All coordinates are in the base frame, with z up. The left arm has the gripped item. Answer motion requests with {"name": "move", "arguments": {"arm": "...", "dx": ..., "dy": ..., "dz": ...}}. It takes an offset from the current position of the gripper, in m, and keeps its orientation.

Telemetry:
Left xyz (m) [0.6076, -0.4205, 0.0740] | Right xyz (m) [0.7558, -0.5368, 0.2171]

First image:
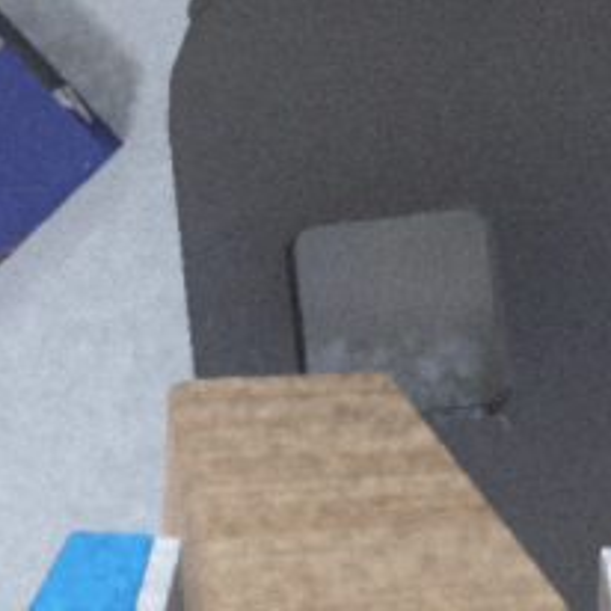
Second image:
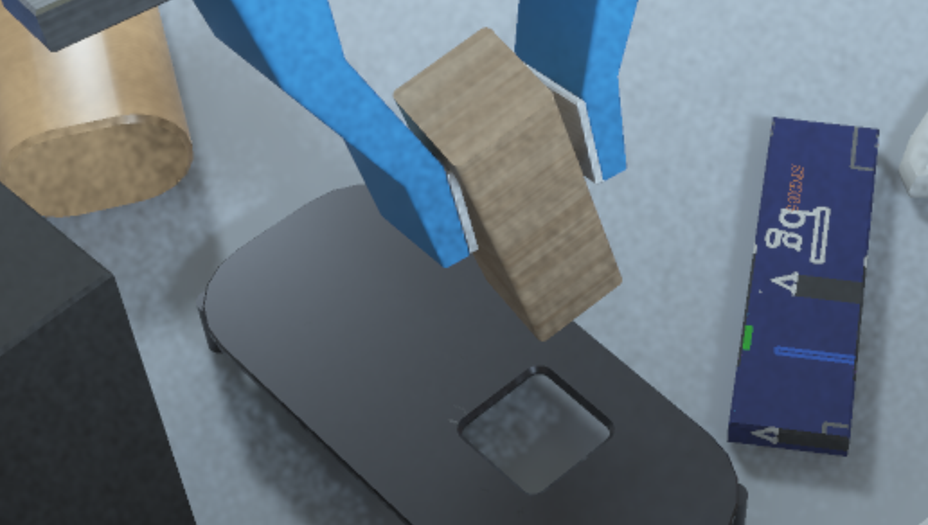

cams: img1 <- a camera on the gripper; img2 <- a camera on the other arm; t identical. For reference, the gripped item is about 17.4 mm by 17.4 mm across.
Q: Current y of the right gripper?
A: -0.5368 m
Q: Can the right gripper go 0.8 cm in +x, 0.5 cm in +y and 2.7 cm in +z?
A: {"name": "move", "arguments": {"arm": "right", "dx": 0.0080, "dy": 0.0050, "dz": 0.0270}}
